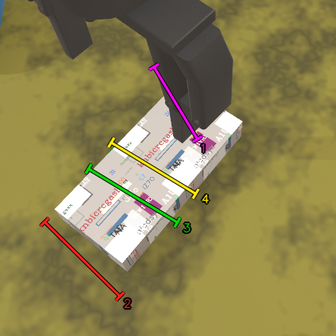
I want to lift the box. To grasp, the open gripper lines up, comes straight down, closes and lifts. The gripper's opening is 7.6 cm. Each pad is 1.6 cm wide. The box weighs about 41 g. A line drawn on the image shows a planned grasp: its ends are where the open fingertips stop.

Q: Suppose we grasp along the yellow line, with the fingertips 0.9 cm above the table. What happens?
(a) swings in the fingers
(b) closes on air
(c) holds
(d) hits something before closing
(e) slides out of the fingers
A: c
